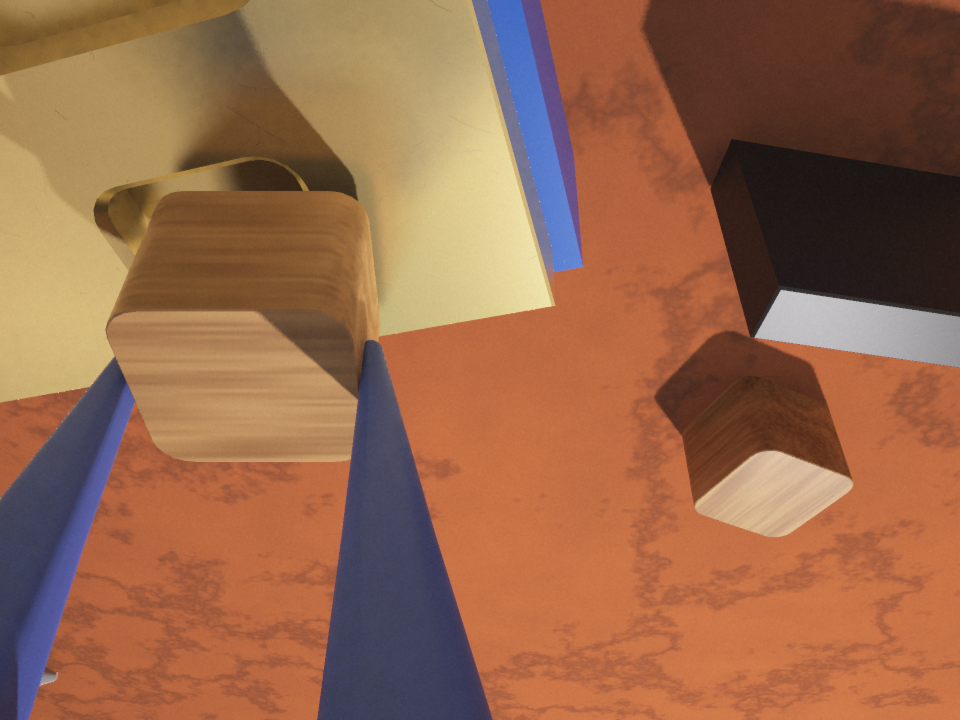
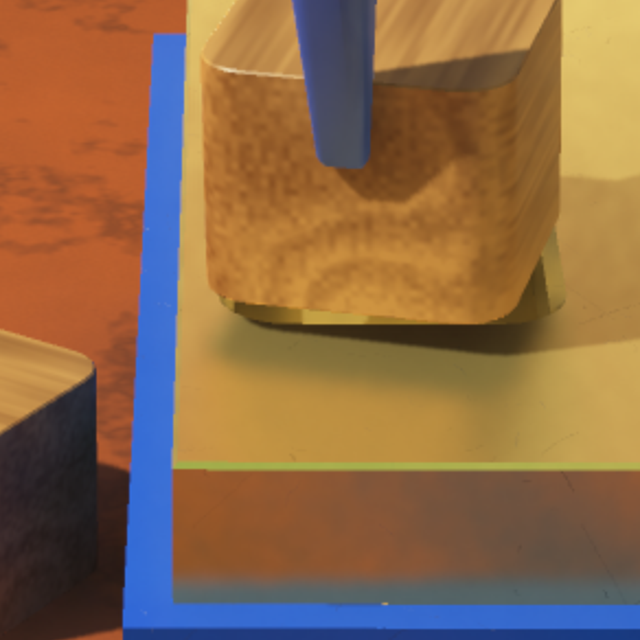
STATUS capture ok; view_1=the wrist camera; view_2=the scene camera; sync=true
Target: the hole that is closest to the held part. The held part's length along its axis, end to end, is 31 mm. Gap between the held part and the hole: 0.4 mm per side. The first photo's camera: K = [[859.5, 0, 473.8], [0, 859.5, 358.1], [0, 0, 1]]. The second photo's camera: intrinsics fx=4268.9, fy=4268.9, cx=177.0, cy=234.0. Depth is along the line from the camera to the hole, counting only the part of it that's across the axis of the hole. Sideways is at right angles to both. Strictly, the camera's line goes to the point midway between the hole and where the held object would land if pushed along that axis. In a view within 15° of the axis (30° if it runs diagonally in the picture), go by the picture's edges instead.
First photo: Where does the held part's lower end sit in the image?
(274, 273)
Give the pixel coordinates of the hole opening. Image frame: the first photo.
(232, 262)
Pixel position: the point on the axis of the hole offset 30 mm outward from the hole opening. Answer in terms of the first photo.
(193, 371)
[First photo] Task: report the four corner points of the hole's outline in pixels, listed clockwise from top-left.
(89, 202), (282, 158), (360, 316), (192, 346)
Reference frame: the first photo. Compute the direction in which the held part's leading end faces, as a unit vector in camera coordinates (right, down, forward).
[0.00, -0.73, 0.69]
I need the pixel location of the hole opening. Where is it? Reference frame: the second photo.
(388, 251)
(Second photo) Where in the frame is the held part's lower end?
(385, 246)
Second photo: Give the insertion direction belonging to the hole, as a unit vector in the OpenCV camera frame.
[0.00, 0.91, 0.40]
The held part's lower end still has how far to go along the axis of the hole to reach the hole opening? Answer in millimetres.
5.2 mm
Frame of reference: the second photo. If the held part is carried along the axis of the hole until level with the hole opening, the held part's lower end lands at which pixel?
(385, 284)
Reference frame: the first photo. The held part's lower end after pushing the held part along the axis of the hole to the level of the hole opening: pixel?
(279, 256)
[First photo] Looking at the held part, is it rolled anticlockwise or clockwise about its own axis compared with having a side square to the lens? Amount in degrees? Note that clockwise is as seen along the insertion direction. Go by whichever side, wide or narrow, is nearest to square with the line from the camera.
19 deg anticlockwise
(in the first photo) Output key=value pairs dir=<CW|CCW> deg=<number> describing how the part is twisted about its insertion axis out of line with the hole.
dir=CW deg=15
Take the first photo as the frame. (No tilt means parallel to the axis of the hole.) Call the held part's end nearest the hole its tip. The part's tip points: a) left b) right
a
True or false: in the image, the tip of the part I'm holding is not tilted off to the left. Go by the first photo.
False
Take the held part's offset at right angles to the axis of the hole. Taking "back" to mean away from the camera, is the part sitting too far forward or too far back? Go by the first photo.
too far forward
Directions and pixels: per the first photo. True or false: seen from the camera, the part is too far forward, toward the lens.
True
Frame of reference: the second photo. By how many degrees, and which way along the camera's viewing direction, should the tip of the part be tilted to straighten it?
2° toward the camera
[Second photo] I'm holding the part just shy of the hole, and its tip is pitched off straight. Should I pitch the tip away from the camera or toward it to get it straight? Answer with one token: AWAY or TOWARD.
TOWARD
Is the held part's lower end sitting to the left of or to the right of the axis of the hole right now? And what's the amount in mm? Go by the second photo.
0.4 mm left
